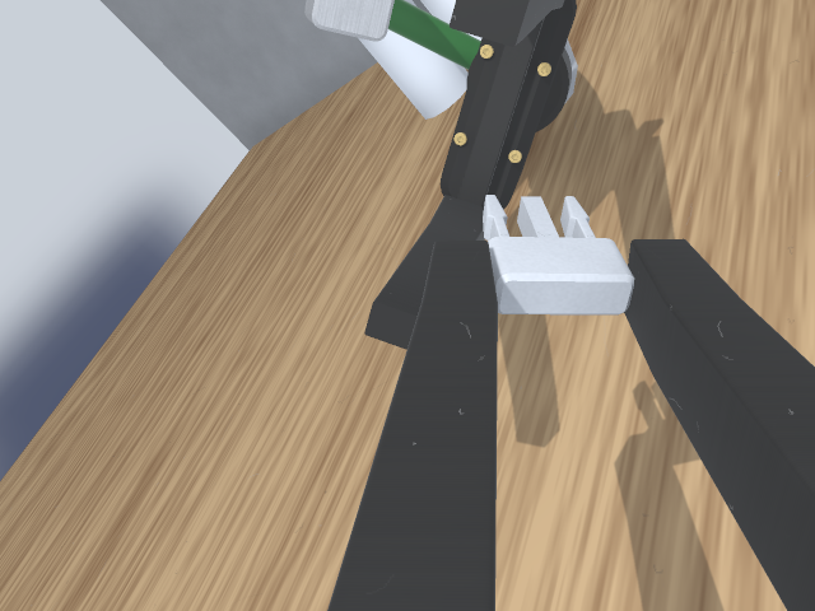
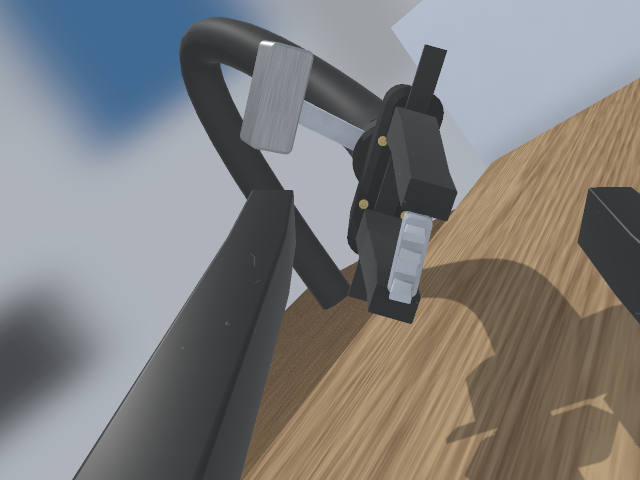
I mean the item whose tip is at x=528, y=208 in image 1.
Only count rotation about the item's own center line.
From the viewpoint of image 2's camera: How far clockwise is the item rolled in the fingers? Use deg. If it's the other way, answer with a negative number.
-5
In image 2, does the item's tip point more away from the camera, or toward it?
Toward
